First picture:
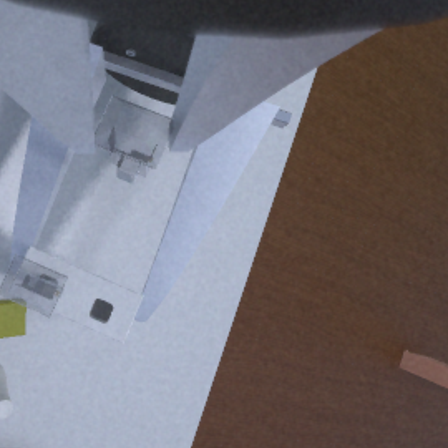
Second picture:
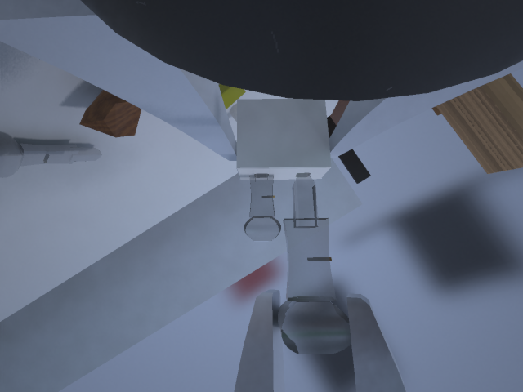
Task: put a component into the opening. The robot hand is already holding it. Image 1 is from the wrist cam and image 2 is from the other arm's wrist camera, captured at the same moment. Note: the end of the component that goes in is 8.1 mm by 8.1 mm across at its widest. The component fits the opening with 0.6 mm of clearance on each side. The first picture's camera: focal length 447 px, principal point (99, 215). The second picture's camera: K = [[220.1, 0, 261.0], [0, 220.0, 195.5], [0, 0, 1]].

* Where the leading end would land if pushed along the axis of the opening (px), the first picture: (126, 185)
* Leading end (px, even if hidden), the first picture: (128, 174)
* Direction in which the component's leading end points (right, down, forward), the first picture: [0.03, 0.17, 0.99]
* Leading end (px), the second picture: (302, 175)
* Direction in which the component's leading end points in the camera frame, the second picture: [-0.02, -0.97, 0.23]
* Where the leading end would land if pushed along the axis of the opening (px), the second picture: (299, 130)
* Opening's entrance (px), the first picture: (101, 310)
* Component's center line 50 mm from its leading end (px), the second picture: (311, 316)
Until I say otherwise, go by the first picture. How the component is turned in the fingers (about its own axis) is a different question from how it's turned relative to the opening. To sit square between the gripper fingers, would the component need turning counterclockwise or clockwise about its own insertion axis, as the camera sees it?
Counterclockwise
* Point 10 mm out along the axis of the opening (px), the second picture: (303, 189)
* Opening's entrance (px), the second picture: (302, 175)
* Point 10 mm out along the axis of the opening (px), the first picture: (100, 311)
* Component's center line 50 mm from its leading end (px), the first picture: (133, 134)
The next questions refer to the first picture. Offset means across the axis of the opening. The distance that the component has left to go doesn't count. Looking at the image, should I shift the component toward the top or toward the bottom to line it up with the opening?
Shift it toward the bottom of the image.
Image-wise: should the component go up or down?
Down
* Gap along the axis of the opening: 19 mm
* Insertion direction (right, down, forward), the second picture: [-0.02, -0.97, 0.23]
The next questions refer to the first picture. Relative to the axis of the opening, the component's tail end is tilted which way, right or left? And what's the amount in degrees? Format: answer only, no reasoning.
0°
